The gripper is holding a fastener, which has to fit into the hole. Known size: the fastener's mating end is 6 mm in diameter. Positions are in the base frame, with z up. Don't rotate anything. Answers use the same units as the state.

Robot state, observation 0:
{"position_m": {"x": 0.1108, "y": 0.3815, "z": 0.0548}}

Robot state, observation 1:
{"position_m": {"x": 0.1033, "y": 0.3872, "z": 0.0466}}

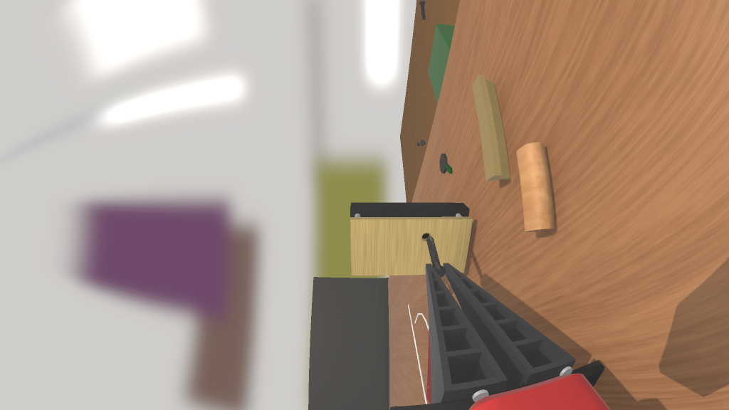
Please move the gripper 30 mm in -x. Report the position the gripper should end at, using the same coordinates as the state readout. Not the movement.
{"x": 0.0733, "y": 0.3872, "z": 0.0466}

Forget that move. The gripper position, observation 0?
{"x": 0.1108, "y": 0.3815, "z": 0.0548}
